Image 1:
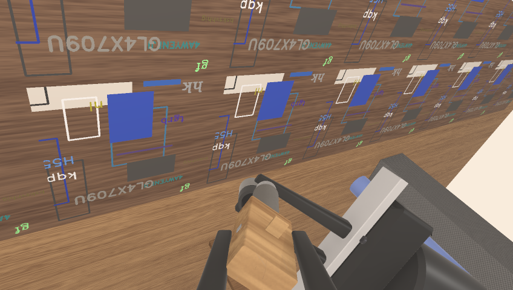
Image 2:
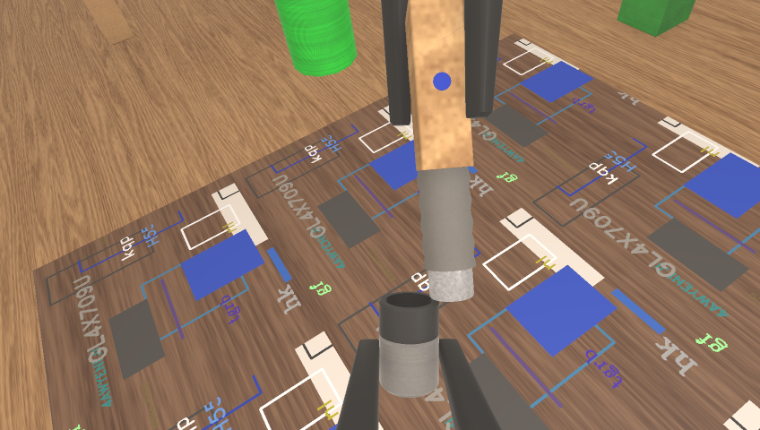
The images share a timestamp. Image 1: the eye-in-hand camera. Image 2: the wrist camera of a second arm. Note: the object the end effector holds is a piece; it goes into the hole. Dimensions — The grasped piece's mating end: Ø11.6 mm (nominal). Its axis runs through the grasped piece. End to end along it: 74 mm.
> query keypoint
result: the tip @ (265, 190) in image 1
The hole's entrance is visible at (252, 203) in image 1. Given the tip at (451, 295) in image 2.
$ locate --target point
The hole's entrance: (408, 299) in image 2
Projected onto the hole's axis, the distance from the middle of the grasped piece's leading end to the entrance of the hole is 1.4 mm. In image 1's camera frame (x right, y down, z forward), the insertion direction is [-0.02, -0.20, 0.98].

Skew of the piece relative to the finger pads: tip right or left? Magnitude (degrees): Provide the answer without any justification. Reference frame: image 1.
4° right
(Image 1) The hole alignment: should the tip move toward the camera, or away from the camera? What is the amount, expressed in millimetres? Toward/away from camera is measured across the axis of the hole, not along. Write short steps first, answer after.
Image 1: tip at (265, 190), hole at (252, 203)
Image 2: tip at (451, 295), hole at (408, 299)
Let g be the gap along the axis, d the offset away from image 1's camera, and s the offset to the right in image 1
s ≈ 8.3 mm
In image 1 it looks -7.1 mm out along the axis: 0.38 g + 0.92 d - 0.06 s = -7.1
In image 2 it looks 1.1 mm out along the axis: 0.95 g - 0.21 d - 0.22 s = 1.1
Solving: g = 1.4 mm, d = -7.7 mm
Answer: 7.7 mm away
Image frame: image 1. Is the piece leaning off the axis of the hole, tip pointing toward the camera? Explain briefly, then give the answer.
If it were straight, the piece would be seen about 20° from end-on
It's seen about 22° from end-on
Its tail end leans 22 - 20 = 2° away from the camera, so its tip points toward the camera
Answer: yes
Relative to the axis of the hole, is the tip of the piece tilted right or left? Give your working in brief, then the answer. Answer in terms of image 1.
Tip at (265, 190)
50 mm back along its center line: (262, 237)
If it were straight, that would be at (272, 233)
The difference has a component of 10.1 px left
At about 2.5 px/mm, that's 10.1 / 2.5 = 4.0 mm
Its tail end leans asin(4.0 / 50) = 5° that way, so its tip points right
Answer: right
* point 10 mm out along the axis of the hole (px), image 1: (252, 210)
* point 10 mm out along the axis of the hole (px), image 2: (408, 263)
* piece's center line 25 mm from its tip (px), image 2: (444, 201)
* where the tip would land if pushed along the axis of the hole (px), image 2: (451, 301)
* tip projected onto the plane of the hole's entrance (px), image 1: (265, 189)
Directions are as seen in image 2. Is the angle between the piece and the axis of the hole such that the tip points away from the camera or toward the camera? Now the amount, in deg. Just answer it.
2° toward
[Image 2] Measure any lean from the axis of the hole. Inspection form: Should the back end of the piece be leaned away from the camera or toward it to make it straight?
The back end should be leaned 2° toward the camera.
